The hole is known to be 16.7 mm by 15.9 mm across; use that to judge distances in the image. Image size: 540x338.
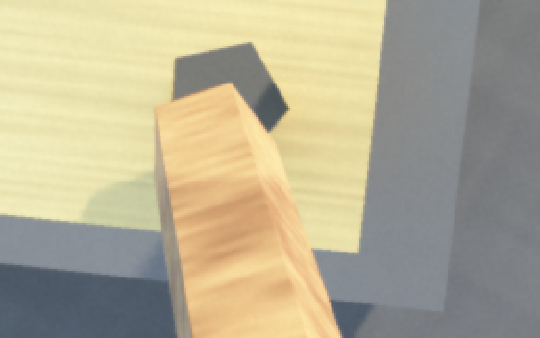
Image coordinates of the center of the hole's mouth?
(224, 102)
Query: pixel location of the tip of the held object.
(208, 143)
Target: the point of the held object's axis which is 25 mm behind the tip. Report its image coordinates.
(226, 220)
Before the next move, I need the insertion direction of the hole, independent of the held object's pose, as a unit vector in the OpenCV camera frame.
[0.02, -0.07, 1.00]
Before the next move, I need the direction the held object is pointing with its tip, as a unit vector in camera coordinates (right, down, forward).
[-0.13, -0.29, 0.95]
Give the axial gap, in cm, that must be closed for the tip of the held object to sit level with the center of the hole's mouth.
Hard to tell when looking along the axis: about 0.00 to 2.20 cm. A look from the side would help.
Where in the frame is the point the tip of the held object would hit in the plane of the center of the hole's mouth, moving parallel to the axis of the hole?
(210, 137)
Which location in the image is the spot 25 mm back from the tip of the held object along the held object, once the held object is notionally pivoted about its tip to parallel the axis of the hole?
(195, 174)
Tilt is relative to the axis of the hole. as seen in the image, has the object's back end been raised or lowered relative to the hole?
it's been lowered.
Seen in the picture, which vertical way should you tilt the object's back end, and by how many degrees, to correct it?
Up, 13°
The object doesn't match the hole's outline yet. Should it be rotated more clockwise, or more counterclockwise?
It should be rotated more clockwise.
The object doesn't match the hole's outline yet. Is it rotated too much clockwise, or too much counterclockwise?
It's rotated too much counterclockwise.
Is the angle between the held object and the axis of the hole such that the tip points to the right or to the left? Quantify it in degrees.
8° left
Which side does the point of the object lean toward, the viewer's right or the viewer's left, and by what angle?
The viewer's left, 8°
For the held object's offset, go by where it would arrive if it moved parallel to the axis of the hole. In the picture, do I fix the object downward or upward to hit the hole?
Fix it upward in the picture.
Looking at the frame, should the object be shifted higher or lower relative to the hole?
Higher
